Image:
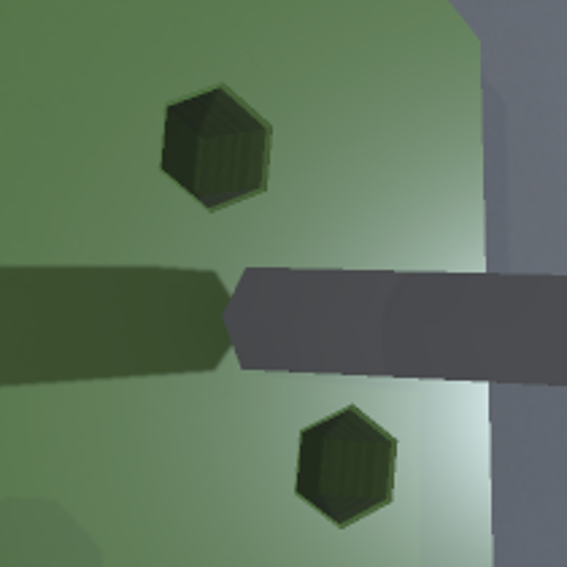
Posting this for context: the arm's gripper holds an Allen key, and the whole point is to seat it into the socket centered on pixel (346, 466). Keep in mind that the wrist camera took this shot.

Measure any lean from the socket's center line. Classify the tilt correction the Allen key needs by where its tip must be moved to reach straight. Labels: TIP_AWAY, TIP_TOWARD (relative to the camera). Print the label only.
TIP_AWAY

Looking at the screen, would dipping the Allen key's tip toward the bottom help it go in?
Yes

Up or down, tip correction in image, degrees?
Down 2°

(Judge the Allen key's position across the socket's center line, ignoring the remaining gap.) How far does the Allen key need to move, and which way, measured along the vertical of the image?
11.9 mm toward the bottom

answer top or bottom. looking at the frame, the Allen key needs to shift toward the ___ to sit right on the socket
bottom

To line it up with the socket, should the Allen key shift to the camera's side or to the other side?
the other side
